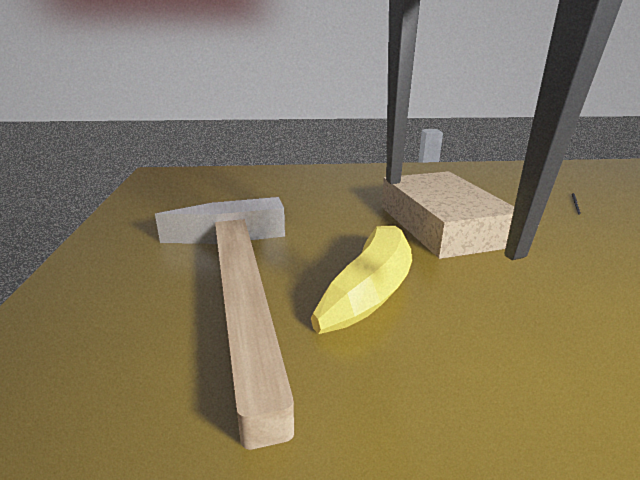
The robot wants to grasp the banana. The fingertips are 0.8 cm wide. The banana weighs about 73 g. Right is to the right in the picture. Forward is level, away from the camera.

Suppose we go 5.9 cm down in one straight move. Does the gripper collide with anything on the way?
Yes
